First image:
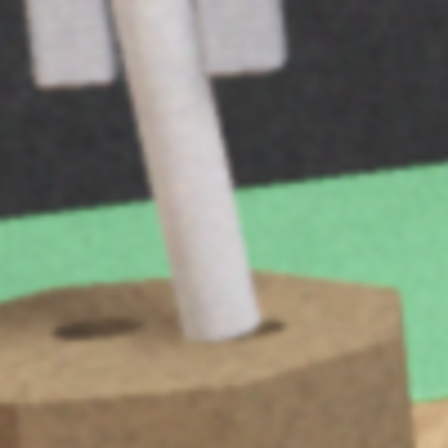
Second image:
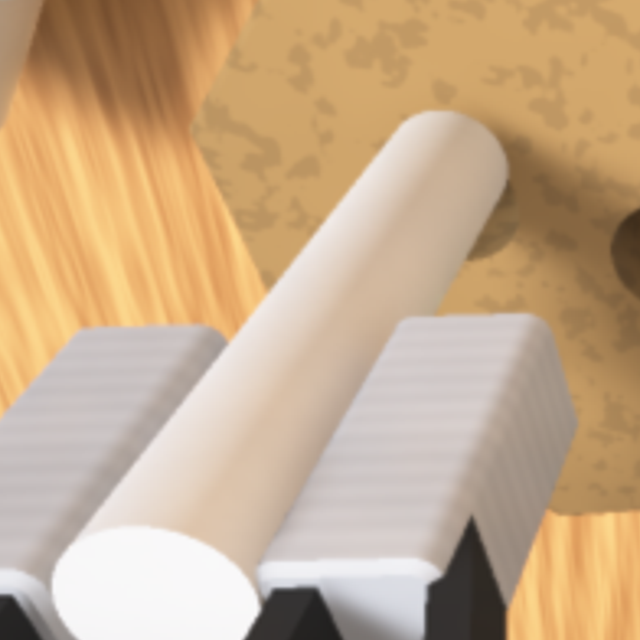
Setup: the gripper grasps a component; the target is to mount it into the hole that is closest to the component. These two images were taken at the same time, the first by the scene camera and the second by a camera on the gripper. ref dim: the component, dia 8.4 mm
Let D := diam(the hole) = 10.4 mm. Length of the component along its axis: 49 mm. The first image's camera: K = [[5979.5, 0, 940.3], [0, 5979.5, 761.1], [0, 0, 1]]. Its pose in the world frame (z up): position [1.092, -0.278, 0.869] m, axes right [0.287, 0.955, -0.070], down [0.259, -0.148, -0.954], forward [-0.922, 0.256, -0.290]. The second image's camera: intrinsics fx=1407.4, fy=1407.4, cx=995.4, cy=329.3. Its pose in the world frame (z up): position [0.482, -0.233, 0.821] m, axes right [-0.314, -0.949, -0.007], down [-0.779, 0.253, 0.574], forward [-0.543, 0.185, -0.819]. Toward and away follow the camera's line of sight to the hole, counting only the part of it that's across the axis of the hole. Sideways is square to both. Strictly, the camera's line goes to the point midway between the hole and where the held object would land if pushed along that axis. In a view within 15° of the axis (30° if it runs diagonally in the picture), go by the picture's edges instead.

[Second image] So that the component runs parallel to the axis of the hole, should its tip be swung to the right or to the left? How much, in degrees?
0°
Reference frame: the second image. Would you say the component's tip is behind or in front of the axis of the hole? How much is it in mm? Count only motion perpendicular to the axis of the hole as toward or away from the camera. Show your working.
The second image: tip at [449, 164], hole at [450, 203]
The first image: tip at [221, 327], hole at [239, 329]
Let g be the gap along the axis, d the offset away from the second image's camera, and s the offset to the right in the second image
s ≈ -1.6 mm
In the second image it looks -2.4 mm out along the axis: 0.59 g + 0.81 d + 0.01 s = -2.4
In the first image it looks 0.4 mm out along the axis: 0.98 g + 0.14 d + 0.16 s = 0.4
Solving: g = 1.2 mm, d = -3.8 mm
Final answer: In front, 3.8 mm
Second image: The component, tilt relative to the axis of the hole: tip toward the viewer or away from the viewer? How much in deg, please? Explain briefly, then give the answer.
If it were straight, the component would be seen about 35° from end-on
It's seen about 28° from end-on
Its tail end leans 35 - 28 = 7° toward the viewer, so its tip points away from the viewer
Final answer: Away, 7°
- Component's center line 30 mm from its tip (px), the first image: [165, 67]
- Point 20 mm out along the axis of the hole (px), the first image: [220, 152]
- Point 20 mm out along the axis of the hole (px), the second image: [350, 357]
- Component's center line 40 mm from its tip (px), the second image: [240, 479]
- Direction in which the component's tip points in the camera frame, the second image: [-0.08, -0.49, 0.87]
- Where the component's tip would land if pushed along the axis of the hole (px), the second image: [454, 155]
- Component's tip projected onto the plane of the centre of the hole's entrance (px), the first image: [223, 338]
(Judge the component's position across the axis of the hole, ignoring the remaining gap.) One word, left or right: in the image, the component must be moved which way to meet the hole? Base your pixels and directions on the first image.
right
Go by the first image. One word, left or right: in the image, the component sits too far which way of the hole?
left
